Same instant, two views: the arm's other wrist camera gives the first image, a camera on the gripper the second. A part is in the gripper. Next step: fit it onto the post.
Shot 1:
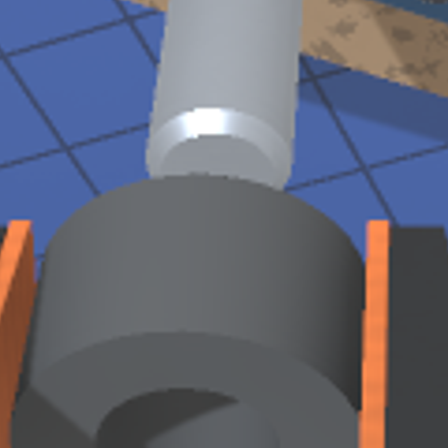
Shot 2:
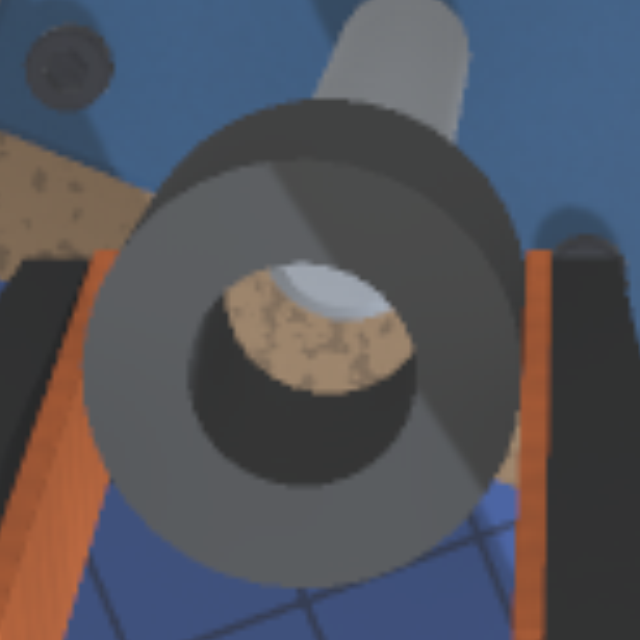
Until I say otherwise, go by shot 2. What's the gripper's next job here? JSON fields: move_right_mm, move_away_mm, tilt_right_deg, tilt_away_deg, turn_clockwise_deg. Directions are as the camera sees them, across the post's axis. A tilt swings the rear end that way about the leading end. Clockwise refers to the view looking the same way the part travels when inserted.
{"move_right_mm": 0.0, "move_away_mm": 0.1, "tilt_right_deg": 0, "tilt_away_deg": 0, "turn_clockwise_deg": 0}
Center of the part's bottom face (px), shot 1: (205,284)
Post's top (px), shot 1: (217,173)
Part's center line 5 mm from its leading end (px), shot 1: (196,369)
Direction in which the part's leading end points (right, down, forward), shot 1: [0.00, -0.58, 0.82]
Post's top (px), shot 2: (345,241)
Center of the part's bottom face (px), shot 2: (328,292)
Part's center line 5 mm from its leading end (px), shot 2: (315,335)
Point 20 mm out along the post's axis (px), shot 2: (289,418)
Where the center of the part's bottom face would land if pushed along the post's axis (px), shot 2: (345,238)
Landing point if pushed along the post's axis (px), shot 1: (217,175)
